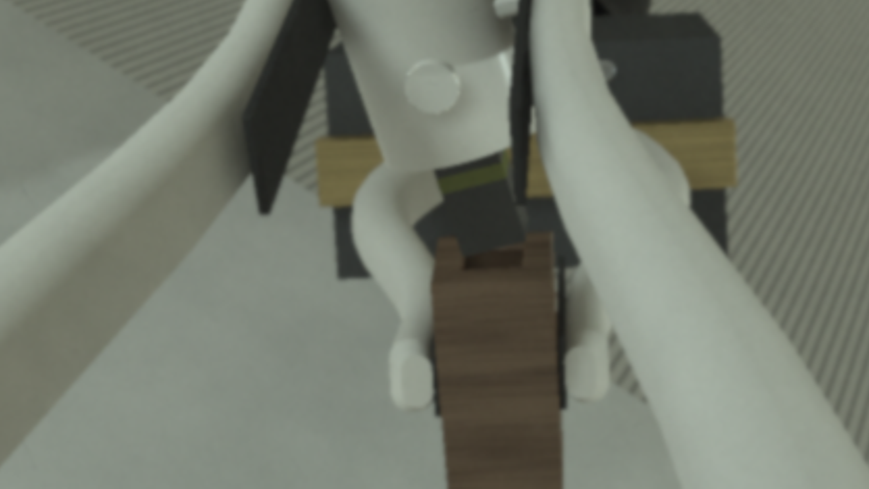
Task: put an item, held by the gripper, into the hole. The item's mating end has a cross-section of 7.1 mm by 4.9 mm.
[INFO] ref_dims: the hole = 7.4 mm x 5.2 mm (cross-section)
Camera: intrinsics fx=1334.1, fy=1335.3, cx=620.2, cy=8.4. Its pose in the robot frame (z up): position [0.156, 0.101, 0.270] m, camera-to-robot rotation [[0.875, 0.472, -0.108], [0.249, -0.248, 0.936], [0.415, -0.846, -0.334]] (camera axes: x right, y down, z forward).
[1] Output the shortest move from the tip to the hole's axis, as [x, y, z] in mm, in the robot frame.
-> [-7.0, 17.5, -2.4]
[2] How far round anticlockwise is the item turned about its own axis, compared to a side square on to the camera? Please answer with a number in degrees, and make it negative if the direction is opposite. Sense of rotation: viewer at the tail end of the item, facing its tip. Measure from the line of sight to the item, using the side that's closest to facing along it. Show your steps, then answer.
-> Across its tip, its midline runs from (464, 246) to (527, 230)
Square to the camera, that would run from (465, 249) to (527, 227)
So it's rolled about 12° clockwise
Final answer: -12
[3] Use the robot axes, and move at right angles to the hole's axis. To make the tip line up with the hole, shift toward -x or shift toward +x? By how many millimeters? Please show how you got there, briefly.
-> Move to the right ≈ -0.5 mm, along [0.83, 0.36, 0.43]
Move further from the camera ≈ 19.0 mm, along [-0.35, 0.93, -0.12]
x: -0.5 × 0.83 + 19.0 × -0.35 = -7.1 mm
Final answer: 7.1 mm -x
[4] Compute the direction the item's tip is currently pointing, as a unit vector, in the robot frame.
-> [0.63, 0.12, -0.77]
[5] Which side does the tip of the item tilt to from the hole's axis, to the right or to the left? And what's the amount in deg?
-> 13° right
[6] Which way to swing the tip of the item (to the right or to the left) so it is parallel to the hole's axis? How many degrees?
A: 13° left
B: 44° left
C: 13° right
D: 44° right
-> A
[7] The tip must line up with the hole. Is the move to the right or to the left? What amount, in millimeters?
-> 0.5 mm left
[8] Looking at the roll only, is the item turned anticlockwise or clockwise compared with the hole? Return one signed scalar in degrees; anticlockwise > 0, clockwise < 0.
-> -1
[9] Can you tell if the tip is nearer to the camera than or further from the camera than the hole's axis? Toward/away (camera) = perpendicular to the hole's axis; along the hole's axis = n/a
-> Nearer
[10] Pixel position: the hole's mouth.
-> (493, 257)
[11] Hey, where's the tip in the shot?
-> (496, 238)
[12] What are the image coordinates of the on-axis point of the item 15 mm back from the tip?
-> (455, 114)
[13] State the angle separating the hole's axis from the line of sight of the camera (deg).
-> 62
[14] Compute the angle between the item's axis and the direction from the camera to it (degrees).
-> 65
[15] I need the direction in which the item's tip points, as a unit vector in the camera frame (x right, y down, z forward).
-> [0.26, 0.92, 0.30]
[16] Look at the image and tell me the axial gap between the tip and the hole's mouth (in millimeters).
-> 12.2
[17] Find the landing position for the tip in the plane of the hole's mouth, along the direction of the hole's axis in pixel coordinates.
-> (502, 337)
